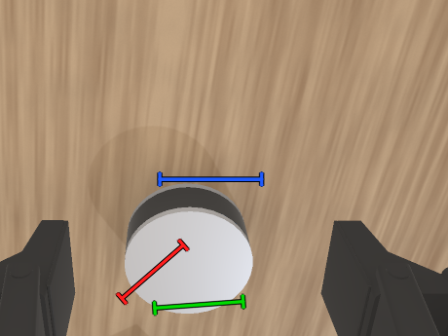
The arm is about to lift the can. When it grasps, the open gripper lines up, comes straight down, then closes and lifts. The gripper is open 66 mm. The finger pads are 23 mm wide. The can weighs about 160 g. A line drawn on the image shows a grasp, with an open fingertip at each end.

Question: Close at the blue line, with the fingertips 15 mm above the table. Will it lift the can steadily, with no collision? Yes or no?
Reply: No
